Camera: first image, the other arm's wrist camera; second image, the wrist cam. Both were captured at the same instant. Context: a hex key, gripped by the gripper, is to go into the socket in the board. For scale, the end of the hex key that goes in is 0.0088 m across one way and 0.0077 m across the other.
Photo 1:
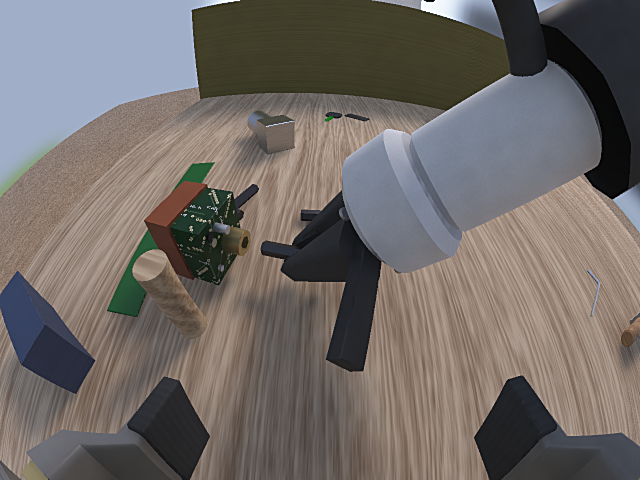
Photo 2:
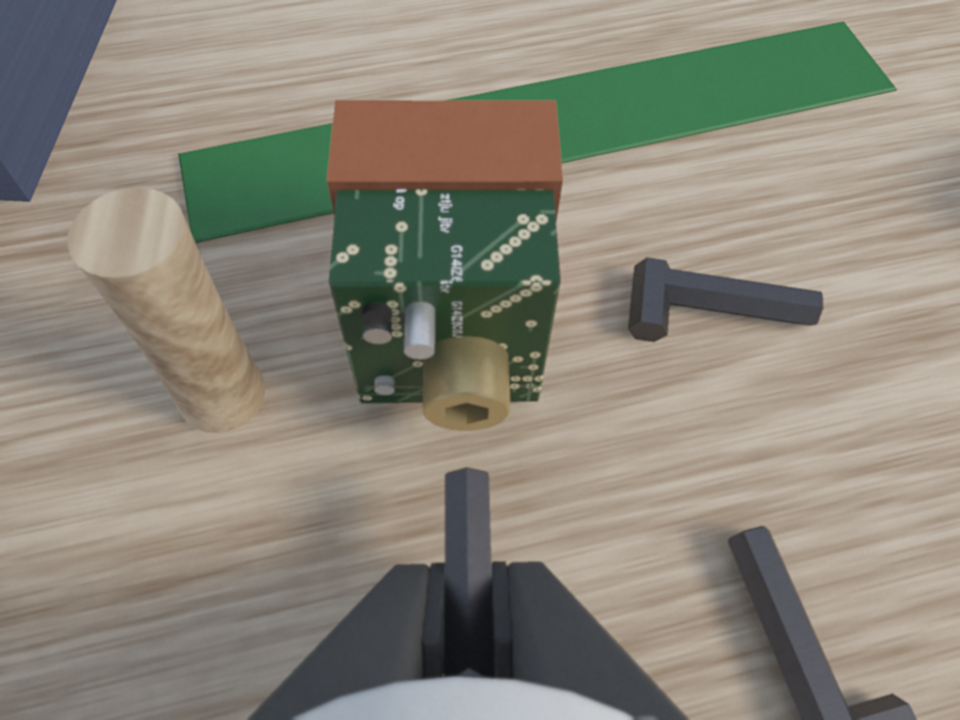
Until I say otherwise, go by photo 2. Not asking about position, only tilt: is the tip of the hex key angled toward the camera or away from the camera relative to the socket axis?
away
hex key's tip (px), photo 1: (263, 247)
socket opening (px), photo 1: (245, 243)
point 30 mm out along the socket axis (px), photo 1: (292, 254)
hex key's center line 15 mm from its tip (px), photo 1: (287, 252)
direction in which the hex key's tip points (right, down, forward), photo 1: [-0.97, -0.17, 0.18]
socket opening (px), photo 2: (466, 413)
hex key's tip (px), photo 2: (467, 476)
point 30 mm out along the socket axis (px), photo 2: (468, 579)
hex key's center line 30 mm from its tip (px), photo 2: (469, 655)
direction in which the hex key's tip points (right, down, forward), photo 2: [-0.02, -0.85, 0.53]
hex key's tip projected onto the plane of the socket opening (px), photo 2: (466, 413)
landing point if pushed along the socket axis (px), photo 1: (245, 243)
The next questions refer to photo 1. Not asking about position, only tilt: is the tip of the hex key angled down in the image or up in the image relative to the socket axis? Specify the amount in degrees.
down, 2°
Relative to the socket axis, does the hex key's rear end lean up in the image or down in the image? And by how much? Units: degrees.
up, 2°
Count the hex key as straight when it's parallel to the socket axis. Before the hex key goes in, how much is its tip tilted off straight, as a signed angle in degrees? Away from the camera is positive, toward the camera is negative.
+2°
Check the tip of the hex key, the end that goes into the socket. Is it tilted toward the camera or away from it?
Away from it
